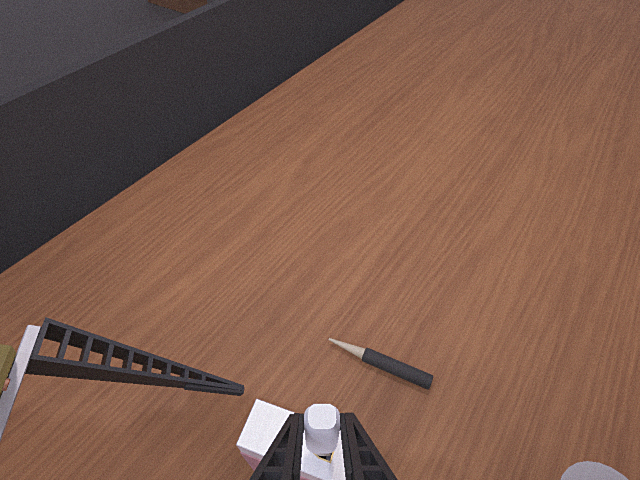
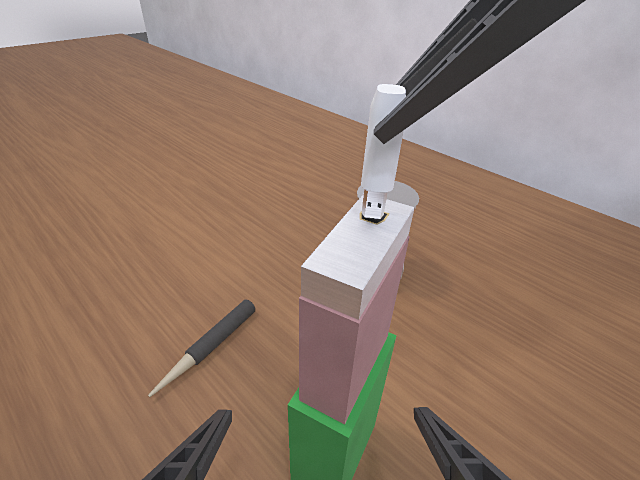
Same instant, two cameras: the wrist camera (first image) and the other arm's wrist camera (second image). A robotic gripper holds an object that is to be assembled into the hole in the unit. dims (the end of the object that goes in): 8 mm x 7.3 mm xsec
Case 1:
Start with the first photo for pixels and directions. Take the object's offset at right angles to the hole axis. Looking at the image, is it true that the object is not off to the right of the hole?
Yes

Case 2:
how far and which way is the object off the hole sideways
1 mm left

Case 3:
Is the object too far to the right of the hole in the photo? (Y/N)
N

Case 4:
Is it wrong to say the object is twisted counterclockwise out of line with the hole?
No

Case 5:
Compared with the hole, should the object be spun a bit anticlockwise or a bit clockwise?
clockwise
